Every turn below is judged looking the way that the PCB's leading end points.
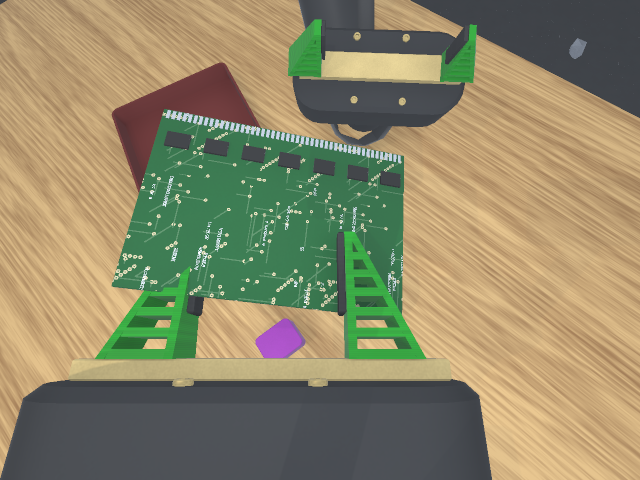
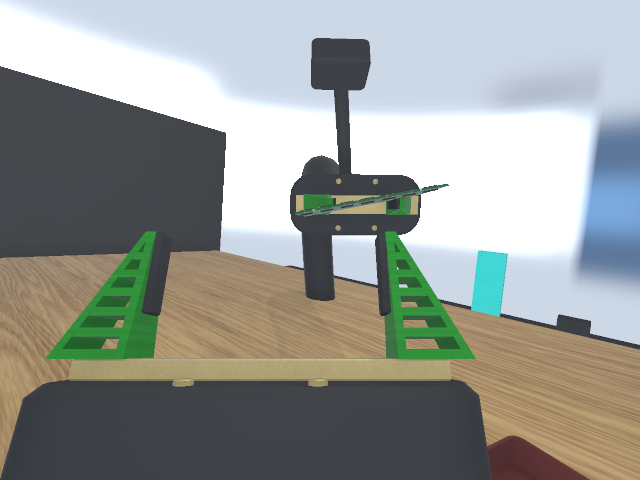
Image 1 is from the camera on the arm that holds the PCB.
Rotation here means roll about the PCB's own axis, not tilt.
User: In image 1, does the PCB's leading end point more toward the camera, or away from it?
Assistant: away
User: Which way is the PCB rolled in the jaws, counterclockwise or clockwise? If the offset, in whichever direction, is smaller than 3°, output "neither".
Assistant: clockwise
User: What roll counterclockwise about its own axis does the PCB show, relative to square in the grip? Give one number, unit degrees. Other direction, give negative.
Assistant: -11
